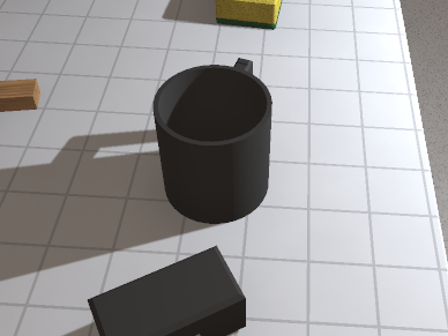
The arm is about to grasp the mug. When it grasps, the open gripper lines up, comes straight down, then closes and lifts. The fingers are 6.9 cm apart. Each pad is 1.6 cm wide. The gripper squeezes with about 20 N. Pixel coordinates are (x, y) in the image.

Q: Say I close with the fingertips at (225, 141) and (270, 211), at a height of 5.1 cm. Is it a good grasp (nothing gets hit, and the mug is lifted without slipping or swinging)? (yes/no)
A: yes
